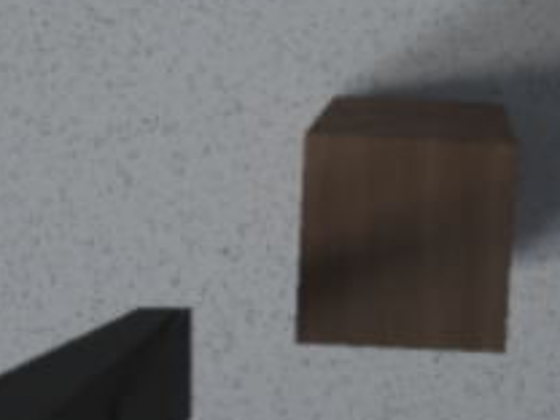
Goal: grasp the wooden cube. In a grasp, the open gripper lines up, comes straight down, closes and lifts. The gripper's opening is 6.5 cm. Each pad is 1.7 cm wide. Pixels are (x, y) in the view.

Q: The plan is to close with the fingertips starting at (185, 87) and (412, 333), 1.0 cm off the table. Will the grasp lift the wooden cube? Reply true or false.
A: false
